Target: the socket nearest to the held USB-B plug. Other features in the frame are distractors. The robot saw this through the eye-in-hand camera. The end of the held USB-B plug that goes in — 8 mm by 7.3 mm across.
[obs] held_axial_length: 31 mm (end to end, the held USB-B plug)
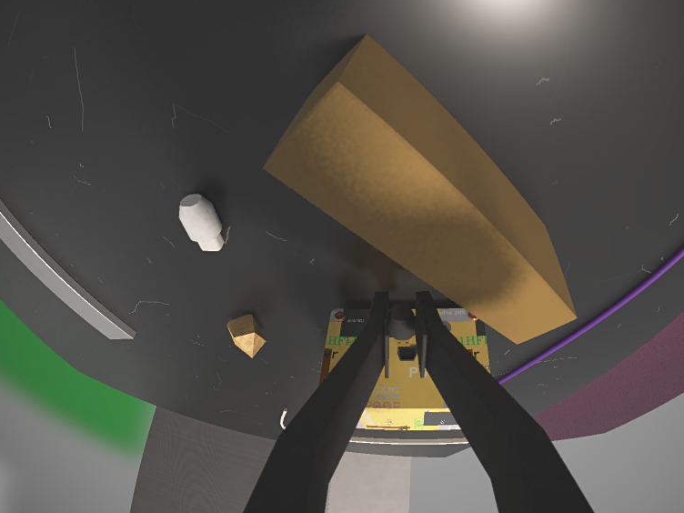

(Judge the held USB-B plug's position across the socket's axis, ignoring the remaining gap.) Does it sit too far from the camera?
Yes.
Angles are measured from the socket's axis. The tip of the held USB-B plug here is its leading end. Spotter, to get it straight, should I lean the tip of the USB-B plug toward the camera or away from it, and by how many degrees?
Toward the camera, 7°
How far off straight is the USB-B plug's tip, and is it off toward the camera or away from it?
7°, away from the camera
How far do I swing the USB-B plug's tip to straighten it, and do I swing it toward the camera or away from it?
7°, toward the camera
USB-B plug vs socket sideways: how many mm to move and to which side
1.3 mm, right
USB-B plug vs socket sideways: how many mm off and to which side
1.3 mm, left
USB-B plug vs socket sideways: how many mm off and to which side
1.3 mm, left
